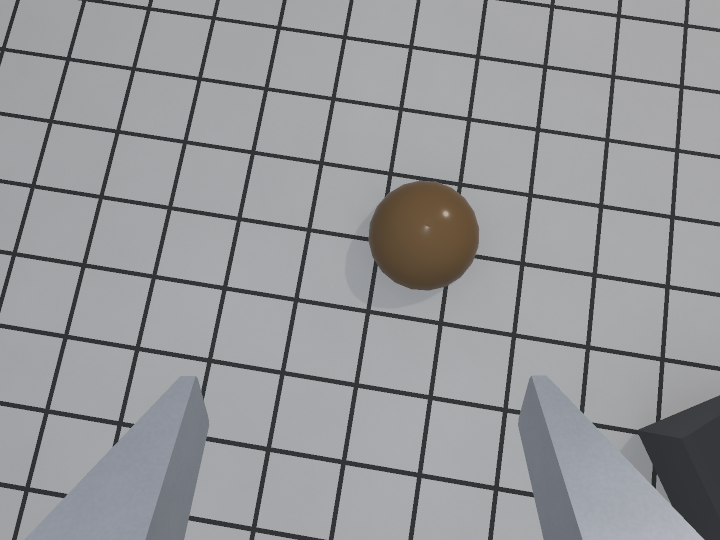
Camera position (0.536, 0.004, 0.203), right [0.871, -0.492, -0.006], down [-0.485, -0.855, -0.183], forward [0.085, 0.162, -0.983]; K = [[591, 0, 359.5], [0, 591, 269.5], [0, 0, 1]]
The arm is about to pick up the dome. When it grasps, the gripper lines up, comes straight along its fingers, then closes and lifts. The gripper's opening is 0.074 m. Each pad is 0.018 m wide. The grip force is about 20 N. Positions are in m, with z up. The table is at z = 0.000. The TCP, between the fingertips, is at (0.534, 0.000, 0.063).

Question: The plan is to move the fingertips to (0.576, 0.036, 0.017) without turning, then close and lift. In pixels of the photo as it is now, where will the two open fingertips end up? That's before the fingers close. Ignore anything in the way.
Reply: (307, 232) and (535, 231)

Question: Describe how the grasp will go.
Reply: It slips out of the fingers as they lift.

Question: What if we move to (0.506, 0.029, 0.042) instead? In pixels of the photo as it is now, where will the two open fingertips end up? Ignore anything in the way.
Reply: (84, 354) and (358, 354)

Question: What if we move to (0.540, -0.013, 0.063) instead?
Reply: (252, 435) and (576, 435)
